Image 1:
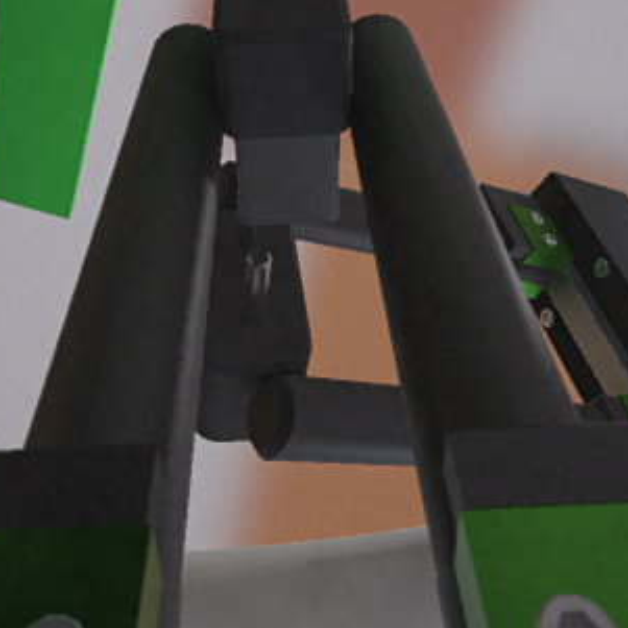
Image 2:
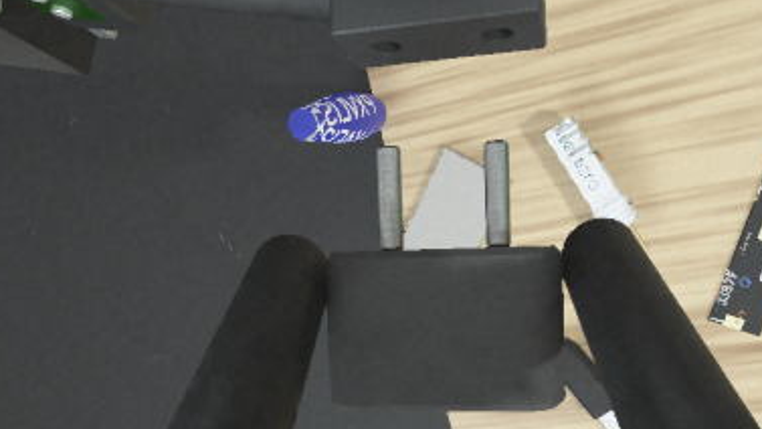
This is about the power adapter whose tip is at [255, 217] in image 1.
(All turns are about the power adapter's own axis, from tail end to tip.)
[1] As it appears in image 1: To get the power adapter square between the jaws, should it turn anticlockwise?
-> Yes
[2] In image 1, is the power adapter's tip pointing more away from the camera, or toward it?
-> Toward
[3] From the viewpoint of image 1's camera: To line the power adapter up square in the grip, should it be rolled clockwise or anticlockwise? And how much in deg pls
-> Anticlockwise, 6.3°
